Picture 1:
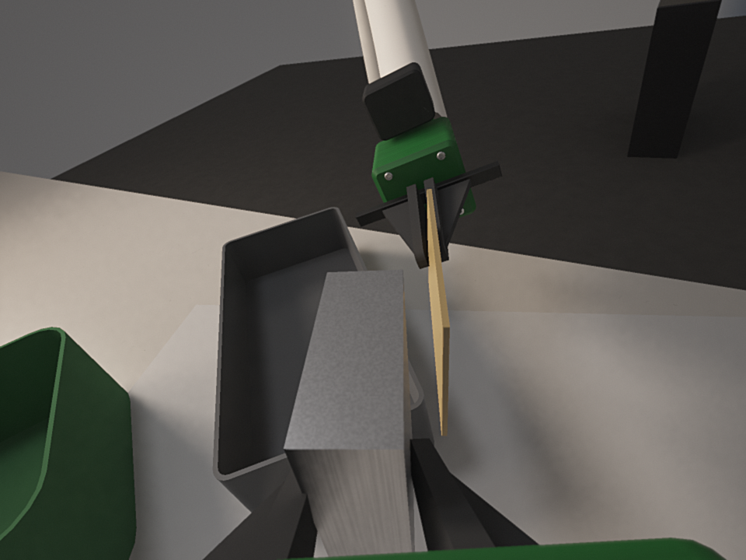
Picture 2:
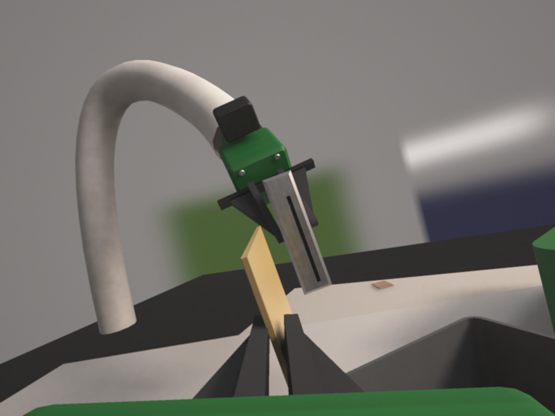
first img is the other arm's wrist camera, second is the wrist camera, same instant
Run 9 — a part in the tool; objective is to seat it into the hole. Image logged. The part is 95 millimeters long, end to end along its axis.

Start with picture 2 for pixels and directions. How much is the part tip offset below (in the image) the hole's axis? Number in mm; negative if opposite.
18.6
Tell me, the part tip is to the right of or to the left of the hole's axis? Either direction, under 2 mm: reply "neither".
Left
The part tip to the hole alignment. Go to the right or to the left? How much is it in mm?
18.6 mm right
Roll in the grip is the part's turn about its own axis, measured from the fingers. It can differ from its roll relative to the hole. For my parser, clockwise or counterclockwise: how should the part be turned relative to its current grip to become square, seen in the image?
clockwise
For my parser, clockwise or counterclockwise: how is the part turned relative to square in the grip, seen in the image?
counterclockwise
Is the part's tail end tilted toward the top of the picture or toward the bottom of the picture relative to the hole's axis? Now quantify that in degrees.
0°
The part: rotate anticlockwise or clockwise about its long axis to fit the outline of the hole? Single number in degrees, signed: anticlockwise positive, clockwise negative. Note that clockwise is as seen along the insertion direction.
0
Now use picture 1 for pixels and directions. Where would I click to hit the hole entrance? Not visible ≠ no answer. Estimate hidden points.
[371, 377]
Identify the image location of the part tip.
[445, 388]
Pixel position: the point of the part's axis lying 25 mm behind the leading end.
[439, 335]
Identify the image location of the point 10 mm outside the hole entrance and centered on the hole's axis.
[373, 354]
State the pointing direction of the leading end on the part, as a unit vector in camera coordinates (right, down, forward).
[-0.06, 0.61, -0.79]
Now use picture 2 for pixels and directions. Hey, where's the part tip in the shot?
[274, 269]
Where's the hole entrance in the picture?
[303, 239]
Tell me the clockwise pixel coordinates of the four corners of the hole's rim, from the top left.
[286, 196], [289, 195], [321, 280], [317, 282]
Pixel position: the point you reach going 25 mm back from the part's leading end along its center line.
[274, 281]
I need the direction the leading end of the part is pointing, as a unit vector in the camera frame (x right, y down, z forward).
[-0.02, -0.04, 1.00]
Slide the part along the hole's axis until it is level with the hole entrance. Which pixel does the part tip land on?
[274, 268]
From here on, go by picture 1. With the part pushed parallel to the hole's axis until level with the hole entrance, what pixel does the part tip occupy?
[446, 398]
